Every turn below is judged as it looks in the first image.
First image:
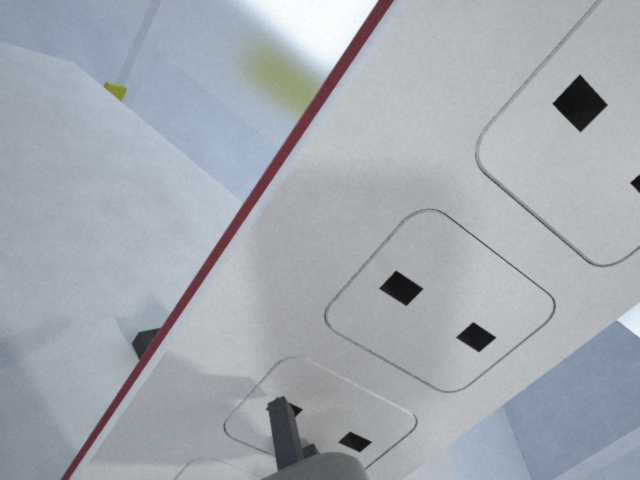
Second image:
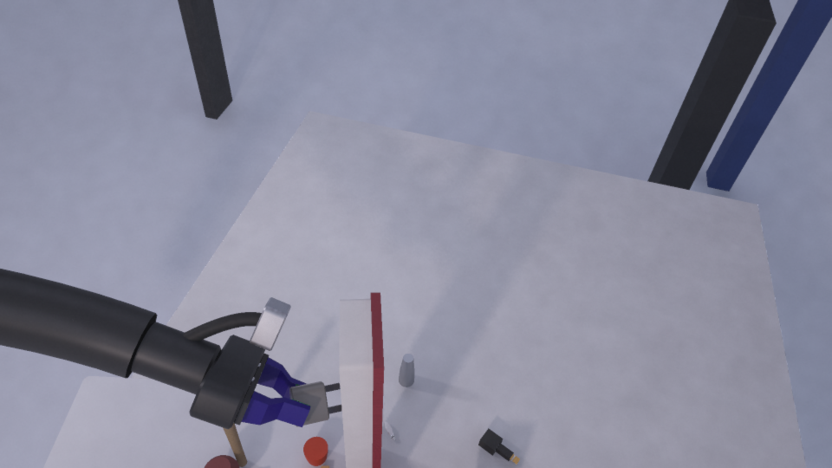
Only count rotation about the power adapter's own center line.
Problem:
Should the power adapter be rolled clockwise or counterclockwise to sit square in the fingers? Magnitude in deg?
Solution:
Clockwise, 17.7 degrees
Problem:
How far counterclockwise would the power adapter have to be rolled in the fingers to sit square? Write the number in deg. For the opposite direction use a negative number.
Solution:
-17.7
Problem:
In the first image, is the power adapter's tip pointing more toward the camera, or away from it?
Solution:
Away
